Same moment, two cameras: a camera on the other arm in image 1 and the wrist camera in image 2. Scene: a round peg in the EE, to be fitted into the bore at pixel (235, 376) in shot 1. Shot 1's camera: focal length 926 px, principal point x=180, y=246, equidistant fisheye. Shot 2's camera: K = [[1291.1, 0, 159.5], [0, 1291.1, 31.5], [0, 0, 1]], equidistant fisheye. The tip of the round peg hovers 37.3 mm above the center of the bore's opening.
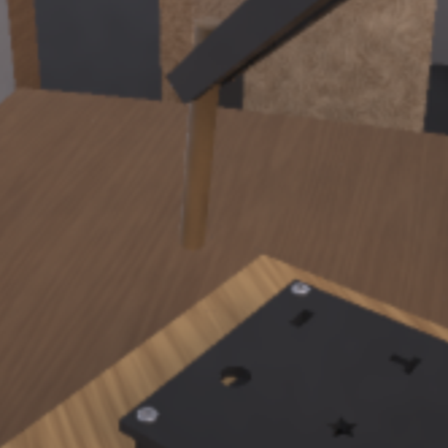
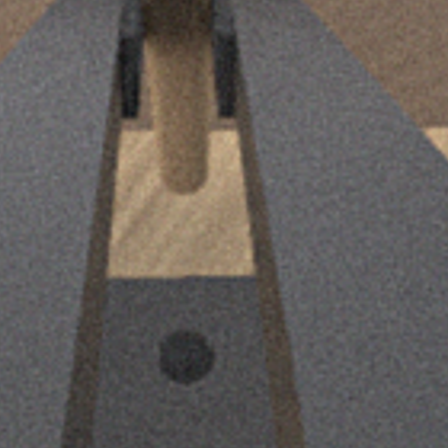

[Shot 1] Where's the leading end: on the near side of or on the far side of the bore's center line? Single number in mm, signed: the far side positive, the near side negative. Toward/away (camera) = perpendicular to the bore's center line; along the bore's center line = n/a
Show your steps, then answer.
Shot 1: leading end at x=191, y=244, bore at x=235, y=376
Shot 2: leading end at x=184, y=172, bore at x=185, y=356
Let g be the gap along the axis, d the offset away from shot 1's camera, and s the offset to the right in shot 1
s ≈ -12.1 mm
In shot 1 it looks 34.2 mm out along the axis: 0.77 g + 0.64 d + 0.02 s = 34.2
In shot 2 it looks -0.1 mm across the axis (right is positive): 0.8 d + 0.6 s = -0.1
Solving: g = 37.3 mm, d = 9.0 mm
So: 9.0
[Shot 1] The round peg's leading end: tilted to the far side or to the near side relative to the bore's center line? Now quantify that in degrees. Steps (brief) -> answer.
If it were straight, the round peg would be seen about 58° from end-on
It's seen about 54° from end-on
Its tail end leans 58 - 54 = 4° to the near side, so its leading end points to the far side
So: far side, 4 deg
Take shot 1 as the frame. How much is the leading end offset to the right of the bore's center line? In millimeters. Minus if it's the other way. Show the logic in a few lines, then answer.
Leading end at x=191, y=244, bore at x=235, y=376
Gap along the axis ≈ 37.3 mm
Pushed straight in, it lands at x=192, y=355
Its miss has a component of 43.0 px left
Scale that way ≈ 3.54 px/mm
Offset = 43.0 / 3.54 = 12.1 mm
So: -12.1
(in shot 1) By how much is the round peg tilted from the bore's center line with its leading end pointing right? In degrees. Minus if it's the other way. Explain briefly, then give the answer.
Leading end at x=191, y=244
50 mm back along its center line: x=206, y=71
If it were straight, that would be at x=189, y=65
The difference has a component of 16.5 px right
At about 4.22 px/mm, that's 16.5 / 4.22 = 3.9 mm
Its tail end leans asin(3.9 / 50) = 4° that way, so its leading end points left
So: -4
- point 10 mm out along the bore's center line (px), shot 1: x=236, y=347
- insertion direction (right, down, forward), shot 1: [0.01, 0.85, 0.53]
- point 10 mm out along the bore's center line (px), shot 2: x=185, y=338
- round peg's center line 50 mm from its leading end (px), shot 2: x=177, y=15
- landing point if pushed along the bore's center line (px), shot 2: x=184, y=266
